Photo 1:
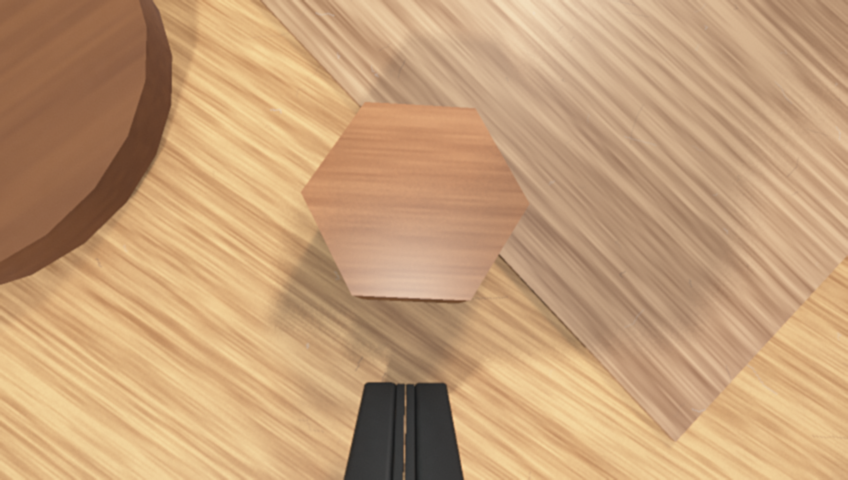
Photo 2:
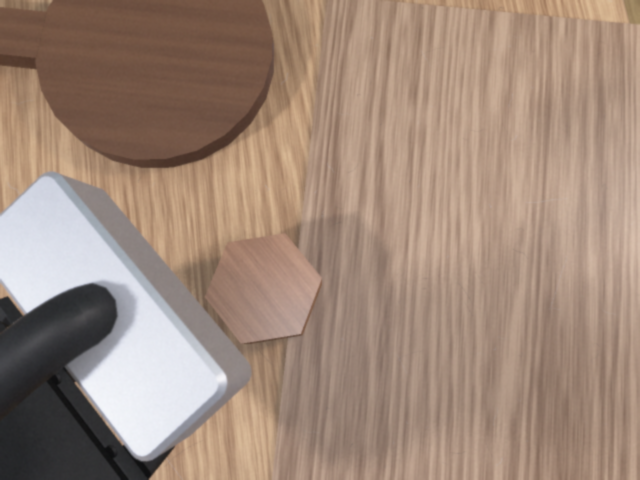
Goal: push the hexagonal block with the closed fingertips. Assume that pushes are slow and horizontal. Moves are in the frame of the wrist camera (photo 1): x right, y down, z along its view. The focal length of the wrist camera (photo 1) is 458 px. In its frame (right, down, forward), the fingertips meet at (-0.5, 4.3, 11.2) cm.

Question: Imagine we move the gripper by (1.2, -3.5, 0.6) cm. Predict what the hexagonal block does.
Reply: It slides, and turns counterclockwise by about 10° (seen from above).
